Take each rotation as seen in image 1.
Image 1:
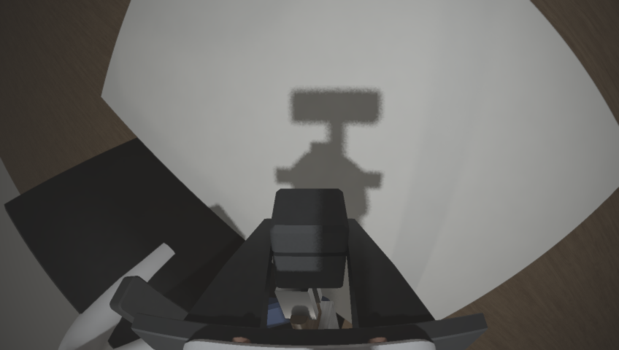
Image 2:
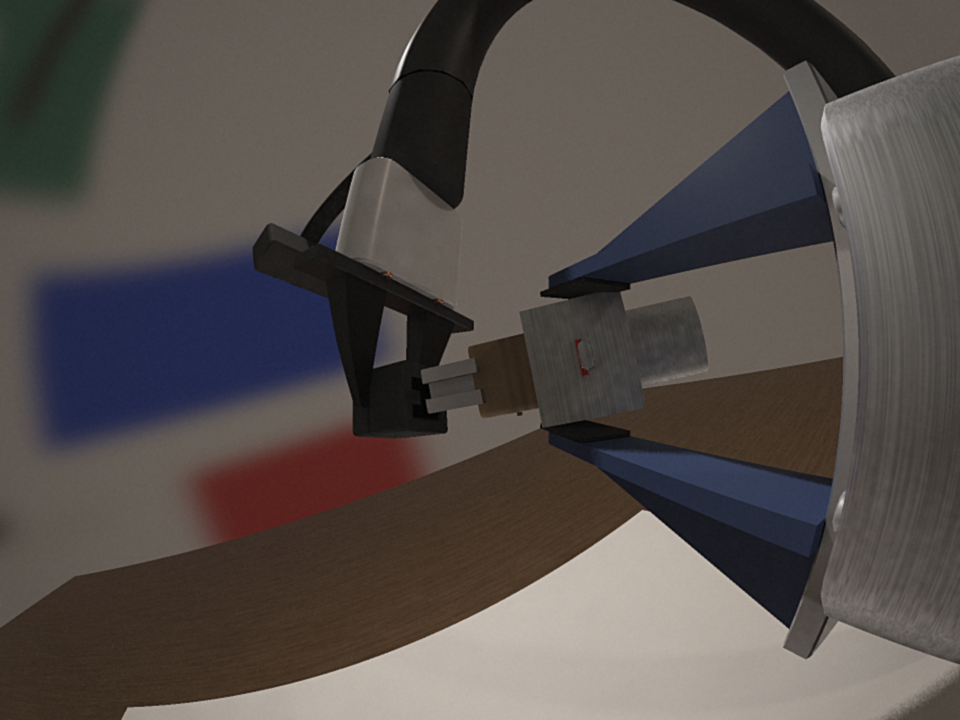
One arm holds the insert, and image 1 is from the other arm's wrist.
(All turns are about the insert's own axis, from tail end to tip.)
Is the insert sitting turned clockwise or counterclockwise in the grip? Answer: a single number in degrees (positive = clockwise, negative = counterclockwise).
-3
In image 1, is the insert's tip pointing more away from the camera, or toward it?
toward
